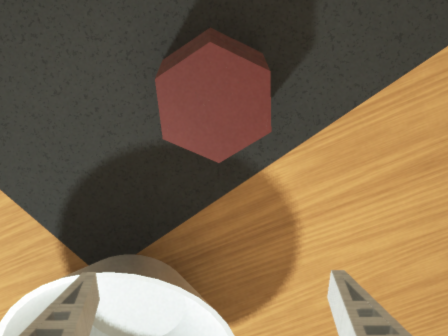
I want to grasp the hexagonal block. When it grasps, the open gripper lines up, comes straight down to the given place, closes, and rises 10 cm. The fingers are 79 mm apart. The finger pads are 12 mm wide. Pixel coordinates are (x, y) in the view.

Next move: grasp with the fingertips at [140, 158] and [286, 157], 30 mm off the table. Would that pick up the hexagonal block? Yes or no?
No
